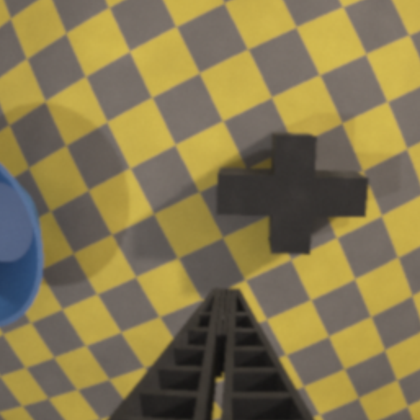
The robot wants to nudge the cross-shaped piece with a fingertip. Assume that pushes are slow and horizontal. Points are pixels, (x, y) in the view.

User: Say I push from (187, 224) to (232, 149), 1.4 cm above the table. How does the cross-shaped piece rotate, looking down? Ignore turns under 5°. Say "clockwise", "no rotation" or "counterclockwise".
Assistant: clockwise
